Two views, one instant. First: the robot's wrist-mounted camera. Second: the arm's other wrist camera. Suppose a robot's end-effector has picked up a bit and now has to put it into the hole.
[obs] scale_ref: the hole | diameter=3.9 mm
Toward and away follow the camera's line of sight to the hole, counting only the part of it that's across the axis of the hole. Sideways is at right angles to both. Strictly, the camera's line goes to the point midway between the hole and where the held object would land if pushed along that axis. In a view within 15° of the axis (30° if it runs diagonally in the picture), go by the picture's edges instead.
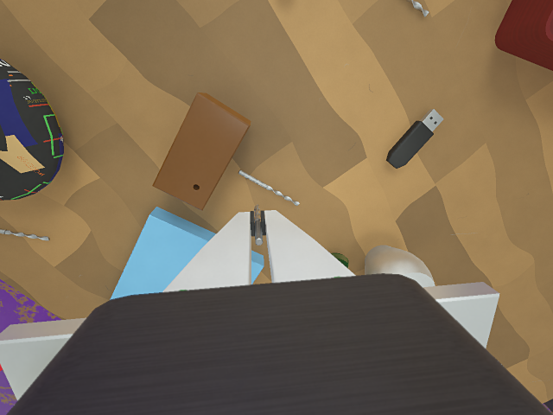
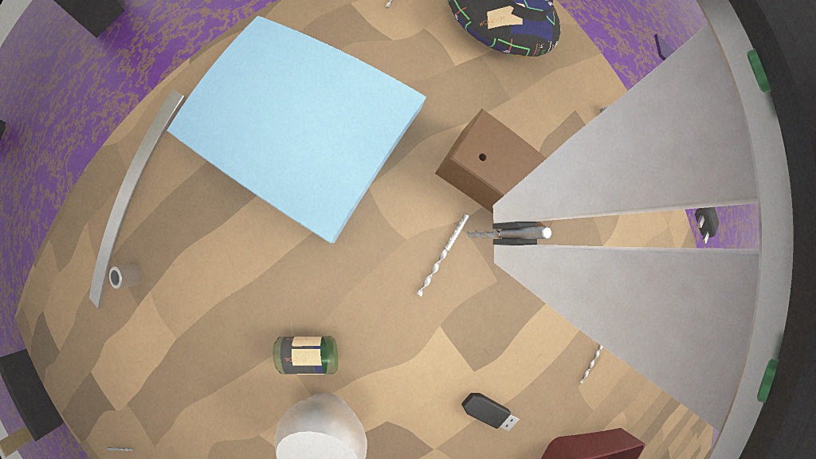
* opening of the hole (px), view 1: (196, 187)
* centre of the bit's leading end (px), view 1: (256, 206)
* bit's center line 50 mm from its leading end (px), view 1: (258, 237)
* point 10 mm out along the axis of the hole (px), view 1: (192, 192)
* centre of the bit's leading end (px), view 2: (469, 234)
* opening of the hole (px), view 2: (482, 157)
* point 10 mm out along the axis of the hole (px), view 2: (490, 151)
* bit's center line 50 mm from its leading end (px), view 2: (536, 233)
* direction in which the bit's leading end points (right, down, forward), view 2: [-0.22, 0.02, 0.98]
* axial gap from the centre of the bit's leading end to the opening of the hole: 8.3 mm
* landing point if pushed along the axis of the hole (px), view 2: (463, 235)
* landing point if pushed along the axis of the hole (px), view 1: (256, 201)
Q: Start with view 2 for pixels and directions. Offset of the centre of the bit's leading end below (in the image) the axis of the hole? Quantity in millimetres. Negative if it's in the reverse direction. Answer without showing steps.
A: 31.2
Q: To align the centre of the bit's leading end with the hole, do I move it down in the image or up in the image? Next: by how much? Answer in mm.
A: up, 31.2 mm
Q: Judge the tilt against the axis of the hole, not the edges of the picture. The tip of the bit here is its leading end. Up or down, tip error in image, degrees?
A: Up 2°
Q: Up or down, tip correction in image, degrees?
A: Down 2°
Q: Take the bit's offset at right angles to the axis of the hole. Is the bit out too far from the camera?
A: No
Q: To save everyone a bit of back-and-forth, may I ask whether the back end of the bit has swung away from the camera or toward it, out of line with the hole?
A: Away
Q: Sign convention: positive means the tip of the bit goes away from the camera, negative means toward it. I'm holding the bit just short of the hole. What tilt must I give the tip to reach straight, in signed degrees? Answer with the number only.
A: 4
